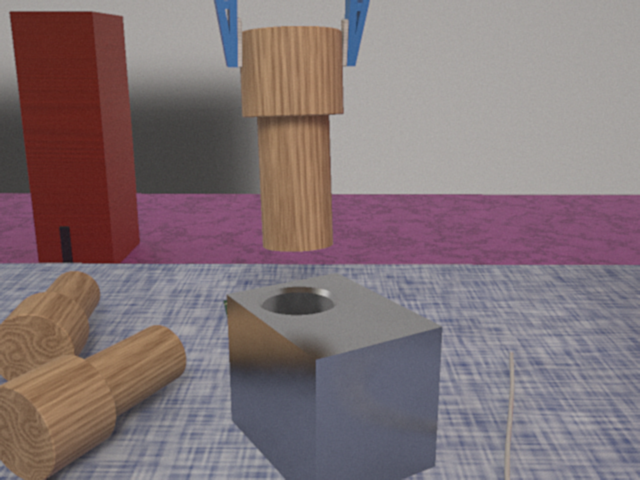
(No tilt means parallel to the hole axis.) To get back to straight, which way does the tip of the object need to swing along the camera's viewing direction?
Away from the camera

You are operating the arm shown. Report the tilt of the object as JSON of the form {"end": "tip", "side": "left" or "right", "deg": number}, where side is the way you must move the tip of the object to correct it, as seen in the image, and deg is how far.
{"end": "tip", "side": "left", "deg": 2}

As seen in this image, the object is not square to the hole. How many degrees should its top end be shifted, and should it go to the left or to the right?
2 degrees, to the right
